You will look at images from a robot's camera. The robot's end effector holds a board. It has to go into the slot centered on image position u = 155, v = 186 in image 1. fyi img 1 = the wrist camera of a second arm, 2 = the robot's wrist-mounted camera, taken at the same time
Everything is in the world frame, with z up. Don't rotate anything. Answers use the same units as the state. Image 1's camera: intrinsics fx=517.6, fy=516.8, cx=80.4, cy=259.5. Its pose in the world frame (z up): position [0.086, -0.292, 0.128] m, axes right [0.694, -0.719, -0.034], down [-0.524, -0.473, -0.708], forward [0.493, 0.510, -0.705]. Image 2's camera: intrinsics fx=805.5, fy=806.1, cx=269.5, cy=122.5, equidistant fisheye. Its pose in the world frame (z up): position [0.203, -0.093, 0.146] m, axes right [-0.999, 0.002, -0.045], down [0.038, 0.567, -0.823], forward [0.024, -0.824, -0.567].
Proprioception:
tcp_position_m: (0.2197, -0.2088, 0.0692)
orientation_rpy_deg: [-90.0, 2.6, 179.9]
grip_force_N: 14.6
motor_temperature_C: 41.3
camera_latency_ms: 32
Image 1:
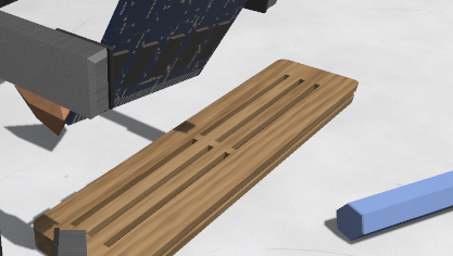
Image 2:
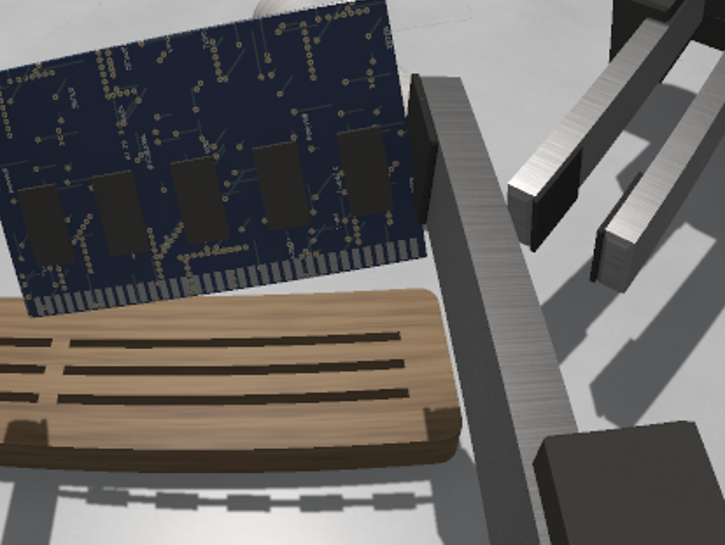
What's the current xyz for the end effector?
(0.2197, -0.2088, 0.0692)

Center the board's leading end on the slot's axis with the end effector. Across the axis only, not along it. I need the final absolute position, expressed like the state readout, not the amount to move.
(0.2208, -0.2176, 0.0692)
